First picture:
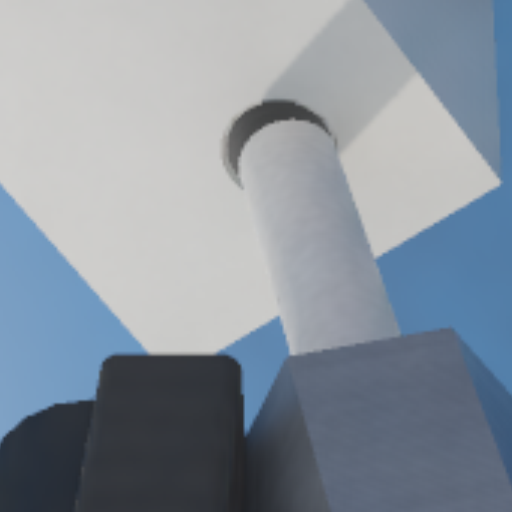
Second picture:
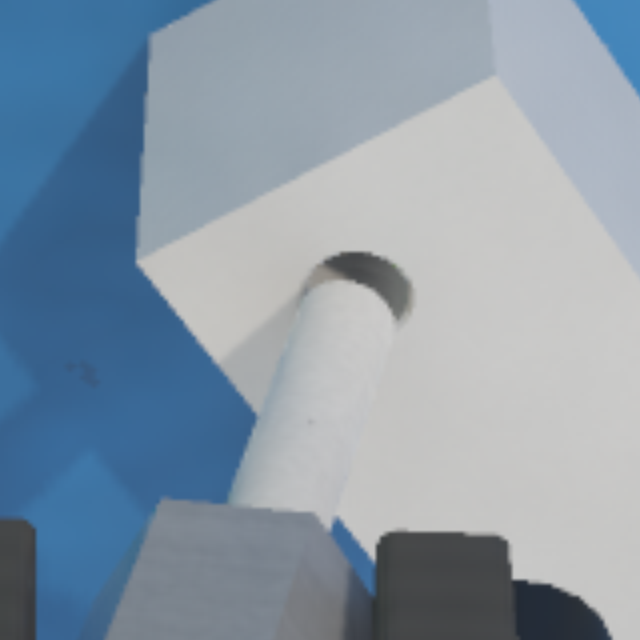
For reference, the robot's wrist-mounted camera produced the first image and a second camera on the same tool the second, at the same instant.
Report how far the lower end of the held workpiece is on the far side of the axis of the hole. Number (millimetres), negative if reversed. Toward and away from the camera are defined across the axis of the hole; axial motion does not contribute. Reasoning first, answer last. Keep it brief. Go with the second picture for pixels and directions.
The second picture: tip at [346, 322], hole at [355, 298]
The first picture: tip at [288, 163], hole at [279, 151]
Let g be the gap along the axis, d the offset away from the second picture's camera, and s the offset to the right in the second picture
s ≈ -0.6 mm
In the second picture it looks 1.3 mm out along the axis: 0.58 g + 0.81 d = 1.3
In the first picture it looks 0.6 mm out along the axis: 0.48 g - 0.87 d + 0.16 s = 0.6
Solving: g = 1.9 mm, d = 0.2 mm
Final answer: +0.2
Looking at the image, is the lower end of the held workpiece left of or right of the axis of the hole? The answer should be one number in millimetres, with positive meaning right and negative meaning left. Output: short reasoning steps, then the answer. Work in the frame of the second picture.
Tip at [346, 322], hole at [355, 298]
Gap along the axis ≈ 1.9 mm
Pushed straight in, it lands at [345, 302]
Its miss has a component of 10.4 px left
Scale that way ≈ 17.6 px/mm
Offset = 10.4 / 17.6 = 0.6 mm
Final answer: -0.6
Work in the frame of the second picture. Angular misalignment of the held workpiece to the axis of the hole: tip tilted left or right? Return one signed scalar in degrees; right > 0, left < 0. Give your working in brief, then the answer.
Tip at [346, 322]
20 mm back along its center line: [273, 529]
If it were straight, that would be at [351, 551]
The difference has a component of 76.8 px left
At about 19.37 px/mm, that's 76.8 / 19.37 = 4.0 mm
Its tail end leans asin(4.0 / 20) = 12° that way, so its tip points right
Final answer: +12
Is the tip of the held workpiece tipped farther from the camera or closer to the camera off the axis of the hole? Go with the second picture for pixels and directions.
Farther
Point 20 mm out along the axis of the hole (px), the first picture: [261, 341]
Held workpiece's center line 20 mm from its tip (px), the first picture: [353, 368]
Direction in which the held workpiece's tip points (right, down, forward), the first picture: [-0.20, -0.57, 0.80]
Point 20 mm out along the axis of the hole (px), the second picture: [361, 523]
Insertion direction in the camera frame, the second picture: [0.03, -0.54, 0.84]
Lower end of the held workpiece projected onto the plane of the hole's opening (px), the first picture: [289, 146]
